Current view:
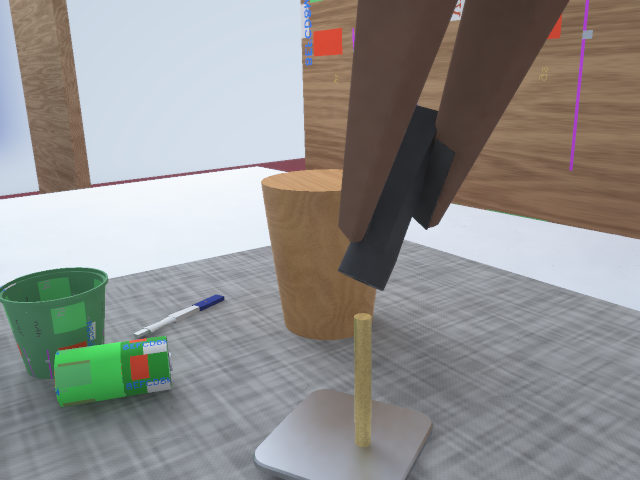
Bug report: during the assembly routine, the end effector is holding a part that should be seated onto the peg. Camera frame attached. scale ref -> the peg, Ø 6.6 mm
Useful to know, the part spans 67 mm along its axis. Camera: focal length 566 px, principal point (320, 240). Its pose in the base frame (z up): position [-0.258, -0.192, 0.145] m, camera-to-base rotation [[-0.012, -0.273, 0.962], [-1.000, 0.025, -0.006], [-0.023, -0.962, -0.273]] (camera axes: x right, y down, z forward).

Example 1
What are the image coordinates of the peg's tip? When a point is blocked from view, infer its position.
(362, 316)
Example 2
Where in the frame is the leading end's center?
(360, 280)
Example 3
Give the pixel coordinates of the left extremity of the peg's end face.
(354, 316)
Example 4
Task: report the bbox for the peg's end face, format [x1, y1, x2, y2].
[354, 313, 371, 320]
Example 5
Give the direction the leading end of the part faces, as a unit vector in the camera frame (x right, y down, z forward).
[-0.42, 0.91, -0.09]
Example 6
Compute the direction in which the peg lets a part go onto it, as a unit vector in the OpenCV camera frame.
[0.02, 0.96, 0.27]
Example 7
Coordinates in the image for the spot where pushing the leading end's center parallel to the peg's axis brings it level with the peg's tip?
(360, 318)
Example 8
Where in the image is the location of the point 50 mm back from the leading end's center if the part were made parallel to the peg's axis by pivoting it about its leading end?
(359, 143)
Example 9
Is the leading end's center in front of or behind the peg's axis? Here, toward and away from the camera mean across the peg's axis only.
in front
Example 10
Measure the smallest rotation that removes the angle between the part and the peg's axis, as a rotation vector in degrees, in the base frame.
[-27, -20, 0]
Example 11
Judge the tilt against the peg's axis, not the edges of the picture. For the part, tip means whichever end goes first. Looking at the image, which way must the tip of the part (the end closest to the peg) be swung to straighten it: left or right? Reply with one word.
right
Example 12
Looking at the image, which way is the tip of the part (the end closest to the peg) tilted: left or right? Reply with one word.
left
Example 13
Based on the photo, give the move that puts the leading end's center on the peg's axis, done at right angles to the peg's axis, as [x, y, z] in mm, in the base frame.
[1.4, -1.0, 0.0]
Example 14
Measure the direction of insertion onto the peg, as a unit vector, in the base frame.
[0.00, 0.00, -1.00]
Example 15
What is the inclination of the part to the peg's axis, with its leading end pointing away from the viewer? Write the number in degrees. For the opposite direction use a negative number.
-23.3
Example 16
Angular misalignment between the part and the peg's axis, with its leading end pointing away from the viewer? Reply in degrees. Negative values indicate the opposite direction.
-23.3
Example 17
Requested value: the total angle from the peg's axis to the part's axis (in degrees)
33.1 deg
